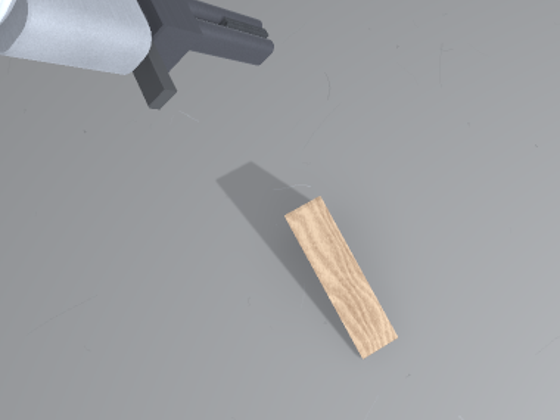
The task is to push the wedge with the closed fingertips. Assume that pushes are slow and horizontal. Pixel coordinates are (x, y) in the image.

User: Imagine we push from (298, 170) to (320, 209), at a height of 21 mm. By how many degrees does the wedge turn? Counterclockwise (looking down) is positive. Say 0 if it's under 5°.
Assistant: 0
